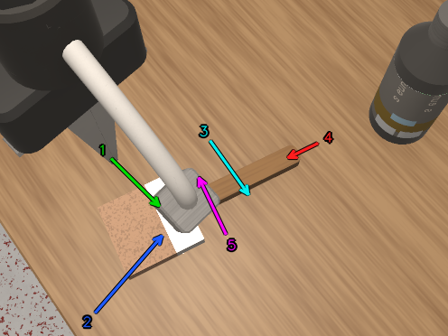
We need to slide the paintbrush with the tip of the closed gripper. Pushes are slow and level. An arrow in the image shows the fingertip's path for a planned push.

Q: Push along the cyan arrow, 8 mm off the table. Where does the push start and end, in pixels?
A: From (210, 141) to (248, 193)

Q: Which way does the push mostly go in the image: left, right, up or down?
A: down

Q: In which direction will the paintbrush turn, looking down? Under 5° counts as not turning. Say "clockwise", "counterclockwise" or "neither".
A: clockwise
